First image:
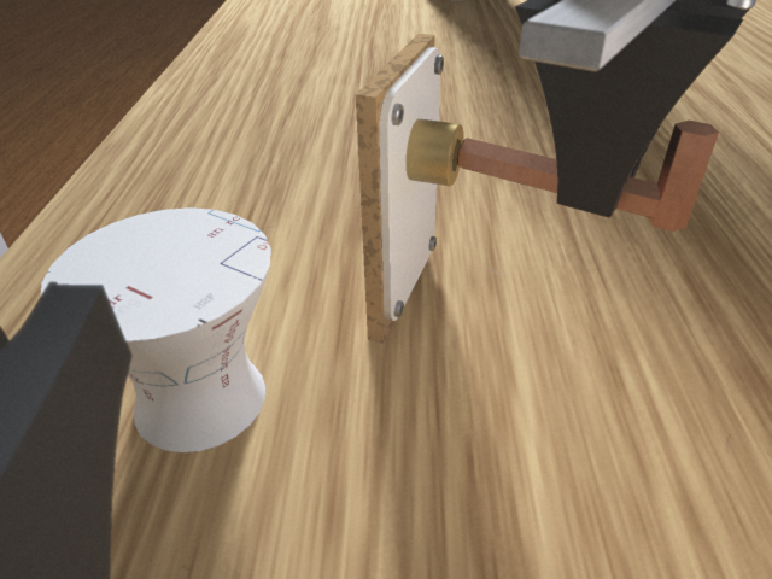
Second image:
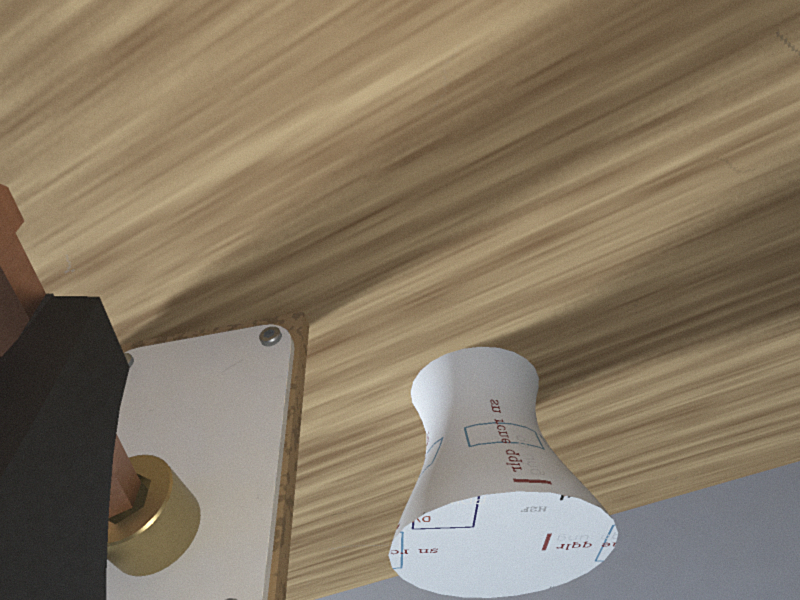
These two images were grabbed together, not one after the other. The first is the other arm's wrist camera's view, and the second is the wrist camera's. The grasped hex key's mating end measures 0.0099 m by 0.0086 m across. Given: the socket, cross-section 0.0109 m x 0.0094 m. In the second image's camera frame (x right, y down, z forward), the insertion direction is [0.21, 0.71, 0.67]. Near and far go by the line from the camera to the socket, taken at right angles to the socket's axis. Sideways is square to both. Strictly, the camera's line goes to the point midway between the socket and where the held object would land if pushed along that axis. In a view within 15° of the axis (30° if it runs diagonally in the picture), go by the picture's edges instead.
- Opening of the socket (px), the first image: (456, 155)
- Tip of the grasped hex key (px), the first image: (463, 152)
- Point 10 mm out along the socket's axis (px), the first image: (489, 160)
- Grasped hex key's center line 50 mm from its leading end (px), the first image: (633, 195)
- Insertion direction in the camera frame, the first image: [-0.94, -0.19, 0.27]
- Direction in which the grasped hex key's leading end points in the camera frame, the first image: [-0.85, -0.32, 0.41]
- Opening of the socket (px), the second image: (123, 496)
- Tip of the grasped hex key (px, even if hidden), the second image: (114, 496)
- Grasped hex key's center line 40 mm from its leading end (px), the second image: (27, 344)
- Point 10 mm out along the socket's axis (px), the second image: (95, 467)
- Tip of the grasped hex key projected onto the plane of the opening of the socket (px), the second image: (119, 501)
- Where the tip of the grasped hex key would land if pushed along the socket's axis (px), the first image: (457, 152)

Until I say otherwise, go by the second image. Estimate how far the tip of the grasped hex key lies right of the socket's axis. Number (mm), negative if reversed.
-1.0

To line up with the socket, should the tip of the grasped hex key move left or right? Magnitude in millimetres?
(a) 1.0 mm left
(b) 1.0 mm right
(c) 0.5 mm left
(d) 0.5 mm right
b

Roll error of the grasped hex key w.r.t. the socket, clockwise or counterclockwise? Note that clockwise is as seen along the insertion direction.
Clockwise

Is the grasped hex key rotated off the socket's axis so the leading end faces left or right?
Left

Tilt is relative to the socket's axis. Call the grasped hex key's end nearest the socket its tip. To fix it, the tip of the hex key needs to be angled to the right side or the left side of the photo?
It needs to be angled to the right side.

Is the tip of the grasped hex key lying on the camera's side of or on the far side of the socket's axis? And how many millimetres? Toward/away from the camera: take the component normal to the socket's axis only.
Camera's side, 0.1 mm

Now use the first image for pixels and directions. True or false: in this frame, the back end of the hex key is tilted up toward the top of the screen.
False

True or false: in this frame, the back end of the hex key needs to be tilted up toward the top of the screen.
True

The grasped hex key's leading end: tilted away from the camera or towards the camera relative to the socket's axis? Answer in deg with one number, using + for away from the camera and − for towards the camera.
11

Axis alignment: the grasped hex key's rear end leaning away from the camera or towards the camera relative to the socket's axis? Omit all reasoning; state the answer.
Towards
